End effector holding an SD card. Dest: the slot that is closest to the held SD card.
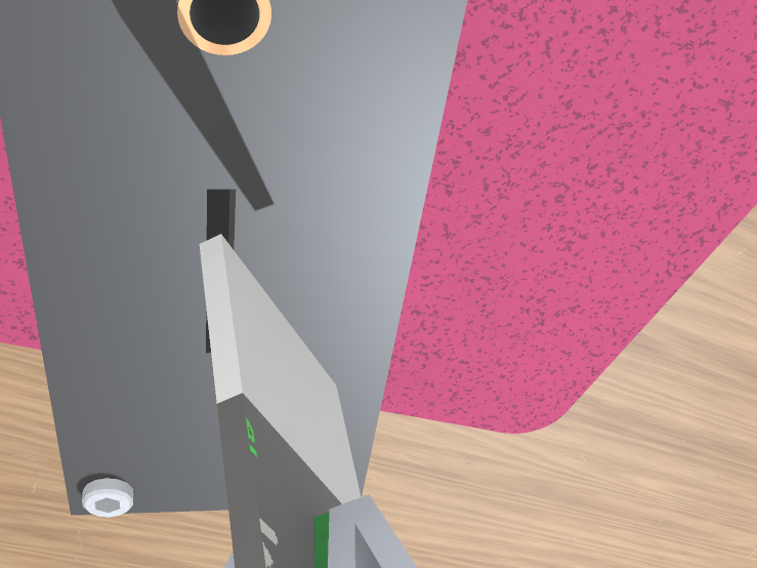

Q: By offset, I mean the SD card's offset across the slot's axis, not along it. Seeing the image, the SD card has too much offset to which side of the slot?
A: The right
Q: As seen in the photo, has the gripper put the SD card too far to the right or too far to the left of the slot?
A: It has put it too far to the right.
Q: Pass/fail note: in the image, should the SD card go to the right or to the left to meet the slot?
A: To the left
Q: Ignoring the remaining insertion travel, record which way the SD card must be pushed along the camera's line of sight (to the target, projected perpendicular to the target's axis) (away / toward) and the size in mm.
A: Away, 8 mm
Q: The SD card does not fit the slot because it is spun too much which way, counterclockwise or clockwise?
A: counterclockwise
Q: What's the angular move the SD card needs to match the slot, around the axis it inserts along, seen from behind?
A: 30 degrees clockwise
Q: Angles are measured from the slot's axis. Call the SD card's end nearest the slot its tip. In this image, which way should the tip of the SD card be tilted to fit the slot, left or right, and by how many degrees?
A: Right, 4 degrees
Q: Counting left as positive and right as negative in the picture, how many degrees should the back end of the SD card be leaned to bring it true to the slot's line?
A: 4°
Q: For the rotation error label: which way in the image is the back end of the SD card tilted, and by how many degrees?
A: Right, 4°
